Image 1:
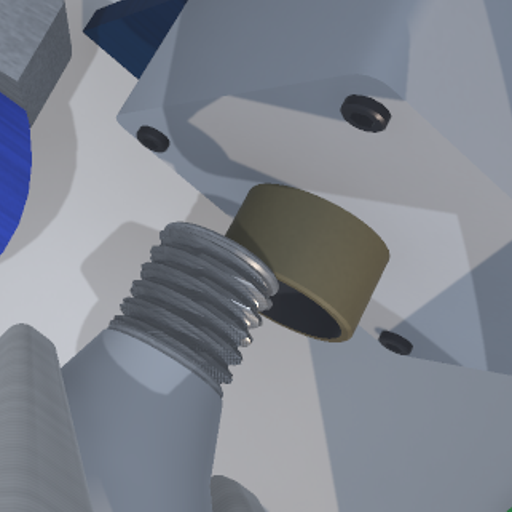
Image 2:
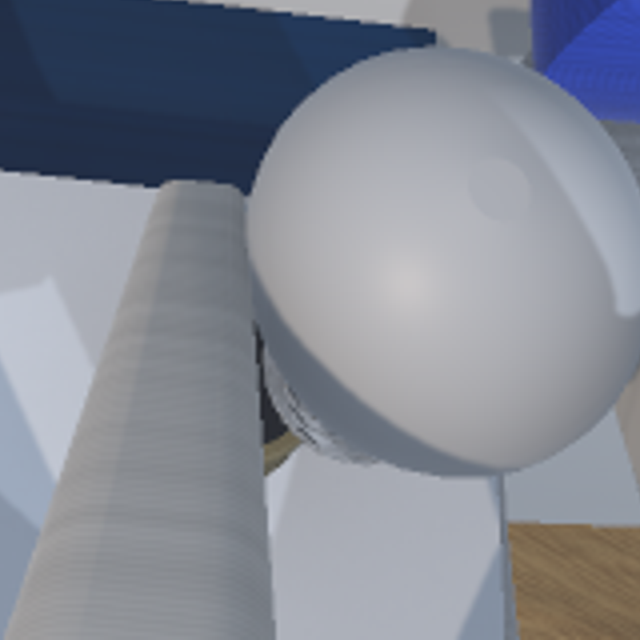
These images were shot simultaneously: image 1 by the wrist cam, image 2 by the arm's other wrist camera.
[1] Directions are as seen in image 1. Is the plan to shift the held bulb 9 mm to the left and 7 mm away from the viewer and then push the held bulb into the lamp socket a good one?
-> No. That move goes the wrong way. Move the held bulb 9 mm to the right and 7 mm away from the viewer. Then slide it straight in.
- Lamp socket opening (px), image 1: (277, 301)
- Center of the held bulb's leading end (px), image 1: (221, 255)
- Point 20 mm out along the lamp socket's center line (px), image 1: (209, 433)
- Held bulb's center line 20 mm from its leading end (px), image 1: (149, 387)
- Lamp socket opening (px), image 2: (228, 344)
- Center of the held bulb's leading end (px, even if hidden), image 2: (350, 364)
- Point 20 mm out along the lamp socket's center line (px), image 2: (260, 285)
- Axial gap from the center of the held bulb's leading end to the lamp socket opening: 0 mm
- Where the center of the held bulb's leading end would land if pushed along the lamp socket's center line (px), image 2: (350, 365)
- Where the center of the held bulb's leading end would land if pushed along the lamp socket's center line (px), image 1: (222, 254)
